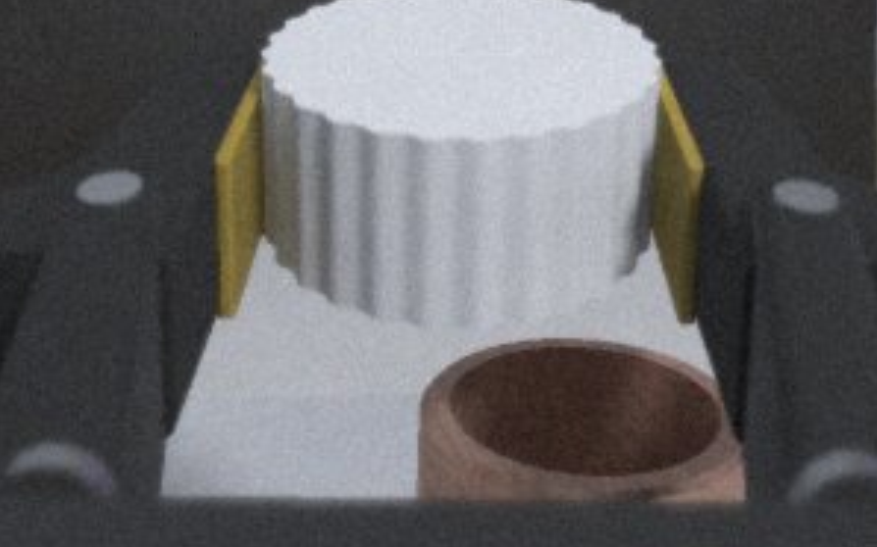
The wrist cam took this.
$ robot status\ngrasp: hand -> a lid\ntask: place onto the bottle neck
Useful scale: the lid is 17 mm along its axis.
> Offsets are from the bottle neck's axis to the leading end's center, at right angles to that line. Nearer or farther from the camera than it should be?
nearer

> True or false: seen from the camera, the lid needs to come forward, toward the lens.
False

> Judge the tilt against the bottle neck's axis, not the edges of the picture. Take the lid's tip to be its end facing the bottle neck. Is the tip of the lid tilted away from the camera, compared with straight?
Yes

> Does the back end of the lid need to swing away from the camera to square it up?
Yes

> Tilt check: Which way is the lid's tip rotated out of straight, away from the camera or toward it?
The tip is rotated 13° away from the camera.

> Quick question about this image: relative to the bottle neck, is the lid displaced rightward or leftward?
It's displaced leftward.

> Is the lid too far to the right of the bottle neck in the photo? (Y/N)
N

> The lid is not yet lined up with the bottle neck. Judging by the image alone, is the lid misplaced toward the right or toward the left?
Toward the left
